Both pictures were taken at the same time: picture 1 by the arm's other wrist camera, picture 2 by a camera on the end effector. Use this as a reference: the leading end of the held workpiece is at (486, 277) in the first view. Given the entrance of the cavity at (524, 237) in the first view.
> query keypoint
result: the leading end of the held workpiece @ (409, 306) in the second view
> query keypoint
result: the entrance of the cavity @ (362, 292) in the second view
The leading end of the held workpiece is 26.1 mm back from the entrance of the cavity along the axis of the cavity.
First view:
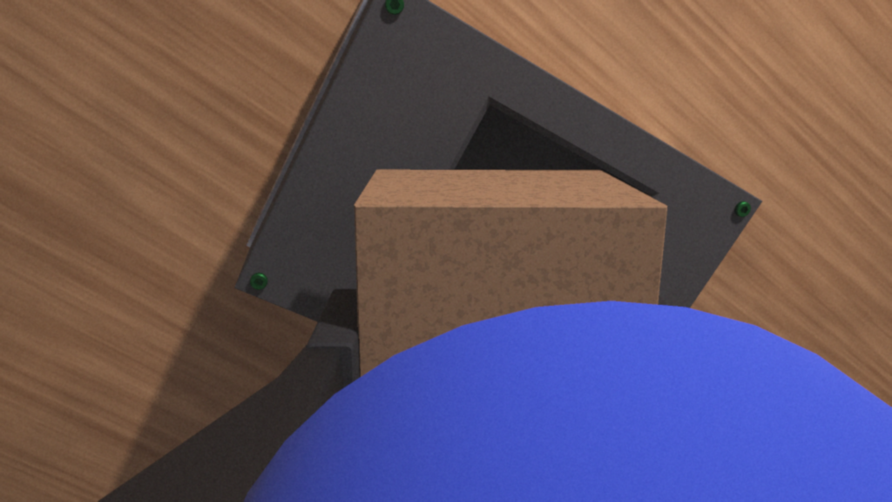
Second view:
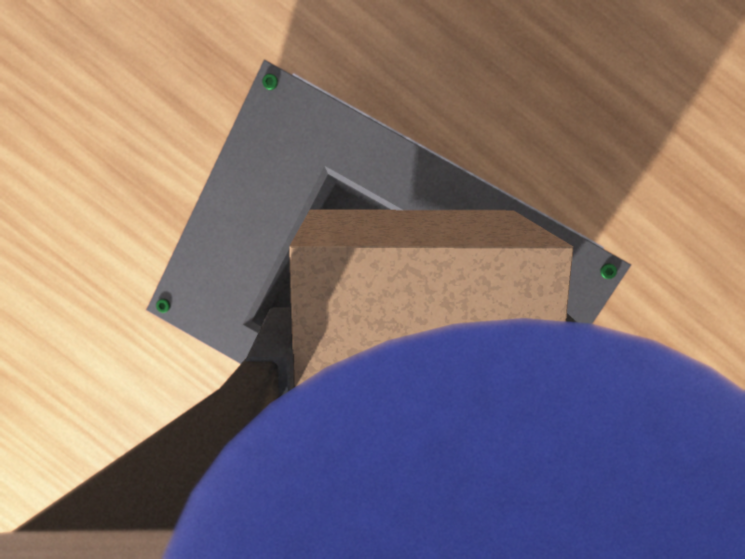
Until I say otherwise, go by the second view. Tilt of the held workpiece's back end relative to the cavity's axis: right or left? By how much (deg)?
right, 8°
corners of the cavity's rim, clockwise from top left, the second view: (326, 173), (482, 261), (395, 405), (249, 322)
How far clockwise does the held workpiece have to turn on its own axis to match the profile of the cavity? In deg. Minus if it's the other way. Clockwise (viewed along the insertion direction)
28
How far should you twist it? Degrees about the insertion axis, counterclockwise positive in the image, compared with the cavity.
-28
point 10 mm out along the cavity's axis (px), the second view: (358, 299)
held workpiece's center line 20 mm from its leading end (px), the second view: (415, 330)
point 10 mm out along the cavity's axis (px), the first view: (533, 248)
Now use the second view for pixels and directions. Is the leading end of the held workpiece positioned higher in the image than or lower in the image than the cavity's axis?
higher
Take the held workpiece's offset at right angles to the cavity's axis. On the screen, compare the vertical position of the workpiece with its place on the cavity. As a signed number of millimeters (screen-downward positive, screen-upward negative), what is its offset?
-1.7 mm
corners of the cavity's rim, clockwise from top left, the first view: (491, 105), (651, 195), (553, 350), (395, 280)
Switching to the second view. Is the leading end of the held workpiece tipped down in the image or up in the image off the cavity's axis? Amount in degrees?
up, 5°
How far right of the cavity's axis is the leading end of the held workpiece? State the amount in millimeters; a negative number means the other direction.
17.9
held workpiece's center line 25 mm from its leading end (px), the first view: (495, 308)
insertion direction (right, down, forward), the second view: [0.12, -0.17, 0.98]
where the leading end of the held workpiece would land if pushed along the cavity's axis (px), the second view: (413, 289)
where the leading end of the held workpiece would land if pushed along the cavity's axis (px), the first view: (468, 245)
